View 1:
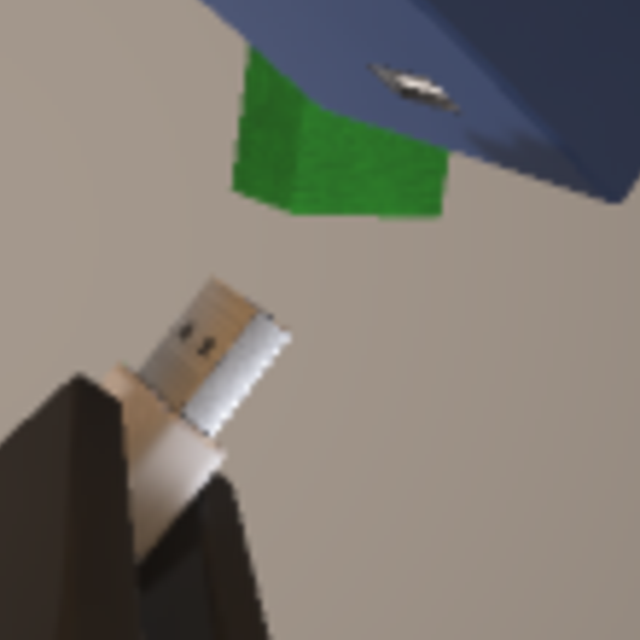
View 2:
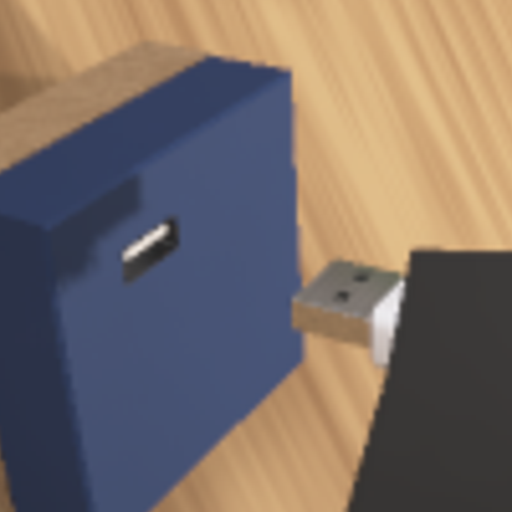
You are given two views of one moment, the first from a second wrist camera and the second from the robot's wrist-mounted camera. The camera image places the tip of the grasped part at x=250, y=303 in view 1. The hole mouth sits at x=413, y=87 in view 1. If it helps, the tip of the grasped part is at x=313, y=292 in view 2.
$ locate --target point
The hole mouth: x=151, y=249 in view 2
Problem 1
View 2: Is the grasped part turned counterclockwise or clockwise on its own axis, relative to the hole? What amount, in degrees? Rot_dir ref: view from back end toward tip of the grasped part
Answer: 0°
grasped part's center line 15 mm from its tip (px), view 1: x=152, y=430
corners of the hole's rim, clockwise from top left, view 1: x=367, y=64, x=429, y=79, x=463, y=112, x=399, y=95
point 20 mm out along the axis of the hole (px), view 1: x=288, y=255
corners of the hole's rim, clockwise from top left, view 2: x=122, y=252, x=175, y=215, x=178, y=246, x=126, y=284
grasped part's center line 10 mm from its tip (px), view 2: x=383, y=309
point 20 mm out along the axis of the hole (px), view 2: x=275, y=283
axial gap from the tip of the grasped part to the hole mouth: 25.7 mm
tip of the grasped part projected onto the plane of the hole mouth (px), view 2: x=152, y=248
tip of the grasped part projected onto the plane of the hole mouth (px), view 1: x=412, y=87
